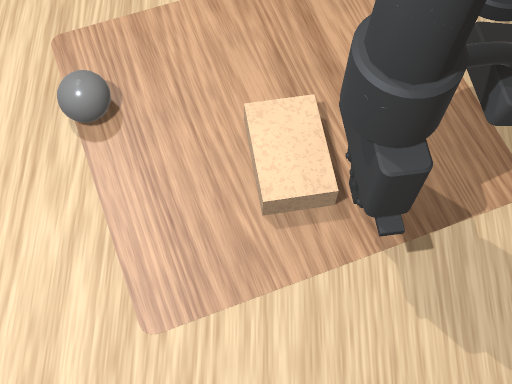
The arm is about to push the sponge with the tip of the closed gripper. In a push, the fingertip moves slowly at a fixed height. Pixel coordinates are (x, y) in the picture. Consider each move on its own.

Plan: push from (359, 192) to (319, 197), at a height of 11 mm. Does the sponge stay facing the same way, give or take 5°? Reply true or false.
false

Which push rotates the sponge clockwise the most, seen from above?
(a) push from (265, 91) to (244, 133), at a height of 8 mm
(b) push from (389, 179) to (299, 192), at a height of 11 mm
(b)

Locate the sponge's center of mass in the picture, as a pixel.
(288, 153)

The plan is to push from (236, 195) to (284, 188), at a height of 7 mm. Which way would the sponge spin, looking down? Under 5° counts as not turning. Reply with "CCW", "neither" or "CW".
CCW

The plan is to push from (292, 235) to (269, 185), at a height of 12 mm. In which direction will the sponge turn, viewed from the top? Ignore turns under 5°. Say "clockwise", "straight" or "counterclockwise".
clockwise

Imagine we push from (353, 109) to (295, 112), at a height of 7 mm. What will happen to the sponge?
It slides, and turns counterclockwise by about 20° (seen from above).

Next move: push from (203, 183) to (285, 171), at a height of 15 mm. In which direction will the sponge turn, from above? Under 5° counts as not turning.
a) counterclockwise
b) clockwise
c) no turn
a

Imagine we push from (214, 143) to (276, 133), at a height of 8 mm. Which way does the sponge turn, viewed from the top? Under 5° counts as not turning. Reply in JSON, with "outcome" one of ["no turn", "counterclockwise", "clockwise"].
{"outcome": "clockwise"}

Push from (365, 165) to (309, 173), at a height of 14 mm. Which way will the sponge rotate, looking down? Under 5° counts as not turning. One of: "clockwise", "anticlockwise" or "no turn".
clockwise

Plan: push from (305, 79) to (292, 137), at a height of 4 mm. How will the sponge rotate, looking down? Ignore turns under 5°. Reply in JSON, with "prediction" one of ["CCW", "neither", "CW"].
{"prediction": "neither"}

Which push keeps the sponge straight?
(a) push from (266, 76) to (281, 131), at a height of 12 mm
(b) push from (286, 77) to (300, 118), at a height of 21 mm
(a)
